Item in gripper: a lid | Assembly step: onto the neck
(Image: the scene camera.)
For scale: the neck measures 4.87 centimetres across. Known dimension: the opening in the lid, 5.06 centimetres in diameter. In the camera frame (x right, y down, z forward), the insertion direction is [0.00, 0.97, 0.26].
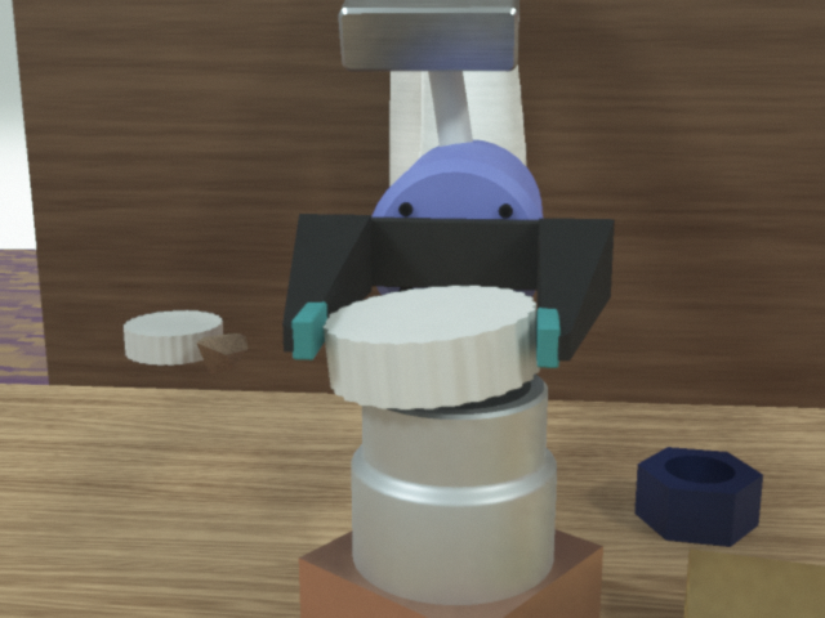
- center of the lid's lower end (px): [435, 372]
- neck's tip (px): [454, 382]
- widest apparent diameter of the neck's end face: 178 px
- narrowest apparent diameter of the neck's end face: 58 px
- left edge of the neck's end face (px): [365, 382]
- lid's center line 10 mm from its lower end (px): [431, 335]
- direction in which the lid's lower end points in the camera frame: [0.10, 0.96, 0.25]
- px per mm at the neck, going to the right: 3.8
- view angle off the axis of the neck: 71°
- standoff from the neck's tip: 2.9 mm
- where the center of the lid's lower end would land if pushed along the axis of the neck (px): [435, 382]

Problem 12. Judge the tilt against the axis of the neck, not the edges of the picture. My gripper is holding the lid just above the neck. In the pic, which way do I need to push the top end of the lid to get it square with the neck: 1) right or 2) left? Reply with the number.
1

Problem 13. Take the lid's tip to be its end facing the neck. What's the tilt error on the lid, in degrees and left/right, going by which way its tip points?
6° right

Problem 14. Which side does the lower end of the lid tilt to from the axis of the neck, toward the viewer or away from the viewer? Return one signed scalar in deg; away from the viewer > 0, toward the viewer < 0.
0

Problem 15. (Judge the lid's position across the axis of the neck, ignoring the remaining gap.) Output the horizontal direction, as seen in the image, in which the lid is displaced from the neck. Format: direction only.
left
